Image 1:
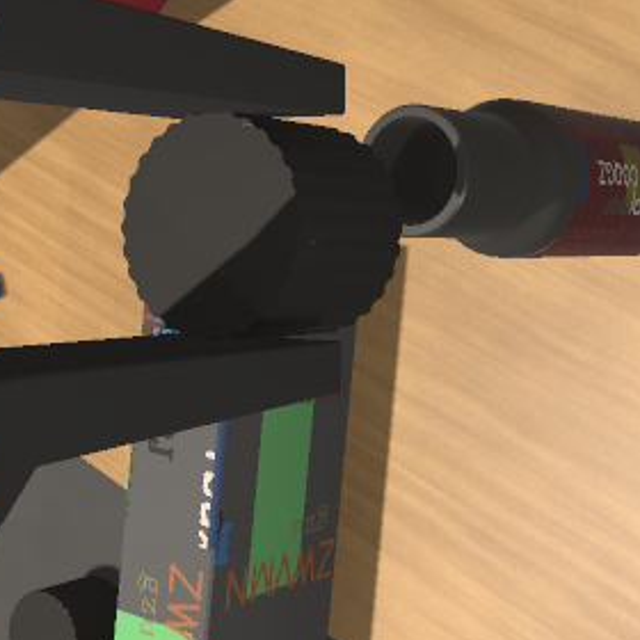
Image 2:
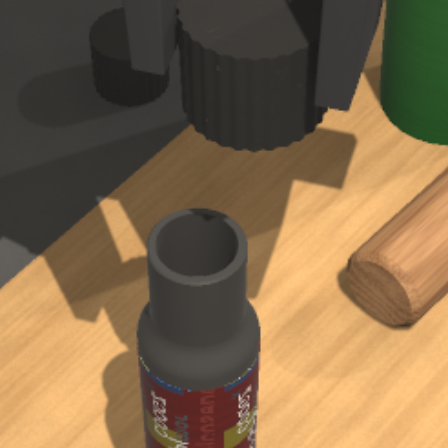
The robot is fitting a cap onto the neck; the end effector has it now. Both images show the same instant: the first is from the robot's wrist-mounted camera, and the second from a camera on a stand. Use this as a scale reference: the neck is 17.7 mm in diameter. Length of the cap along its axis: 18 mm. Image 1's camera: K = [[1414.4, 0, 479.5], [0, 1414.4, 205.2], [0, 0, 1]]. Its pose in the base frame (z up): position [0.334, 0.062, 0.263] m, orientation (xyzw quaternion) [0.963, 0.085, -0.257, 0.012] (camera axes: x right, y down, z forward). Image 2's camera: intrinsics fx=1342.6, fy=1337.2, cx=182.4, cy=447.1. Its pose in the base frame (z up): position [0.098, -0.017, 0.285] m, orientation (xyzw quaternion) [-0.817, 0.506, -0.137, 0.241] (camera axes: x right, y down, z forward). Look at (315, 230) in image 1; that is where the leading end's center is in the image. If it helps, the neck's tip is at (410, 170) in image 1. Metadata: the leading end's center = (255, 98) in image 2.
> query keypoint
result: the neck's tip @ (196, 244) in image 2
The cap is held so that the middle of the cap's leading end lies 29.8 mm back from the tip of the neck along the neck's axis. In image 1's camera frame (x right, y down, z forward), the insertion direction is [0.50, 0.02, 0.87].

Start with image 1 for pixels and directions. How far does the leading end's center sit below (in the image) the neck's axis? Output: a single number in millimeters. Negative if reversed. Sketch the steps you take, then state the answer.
Leading end at (315, 230), neck at (410, 170)
Gap along the axis ≈ 29.8 mm
Pushed straight on, it lands at (453, 231)
Its miss has a component of 58.7 px toward the bottom of the picture
Scale that way ≈ 7.69 px/mm
Offset = 58.7 / 7.69 = 7.6 mm
So: 7.6

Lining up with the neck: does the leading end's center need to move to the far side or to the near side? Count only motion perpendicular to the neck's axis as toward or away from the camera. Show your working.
Image 1: leading end at (315, 230), neck at (410, 170)
Image 2: leading end at (255, 98), neck at (196, 244)
Let g be the gap along the axis, d the offset away from image 1's camera, and s the offset downward in image 1
s ≈ 7.6 mm
In image 1 it looks 10.0 mm out along the axis: 0.54 g + 0.84 d - 0.03 s = 10.0
In image 2 it looks 22.5 mm out along the axis: 0.65 g - 0.71 d - 0.26 s = 22.5
Solving: g = 29.9 mm, d = -7.1 mm
So: Far side

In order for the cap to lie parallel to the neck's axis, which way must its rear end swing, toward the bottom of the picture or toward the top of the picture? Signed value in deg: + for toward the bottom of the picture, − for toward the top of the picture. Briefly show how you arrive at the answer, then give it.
Leading end at (315, 230)
10 mm back along its center line: (257, 227)
If it were straight, that would be at (257, 229)
The difference has a component of 1.9 px toward the top of the picture
At about 9.58 px/mm, that's 1.9 / 9.58 = 0.2 mm
Its rear end leans asin(0.2 / 10) = 1° that way, so its leading end points toward the bottom of the picture
So: 1

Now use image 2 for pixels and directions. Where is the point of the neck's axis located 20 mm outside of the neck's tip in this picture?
(195, 162)

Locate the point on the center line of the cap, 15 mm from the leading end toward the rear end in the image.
(255, 21)

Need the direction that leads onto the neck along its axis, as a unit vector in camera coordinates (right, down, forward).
[0.02, 0.53, 0.85]

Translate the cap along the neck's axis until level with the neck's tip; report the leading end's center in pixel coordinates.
(251, 226)

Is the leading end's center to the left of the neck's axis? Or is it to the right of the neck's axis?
Right

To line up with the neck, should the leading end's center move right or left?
Left
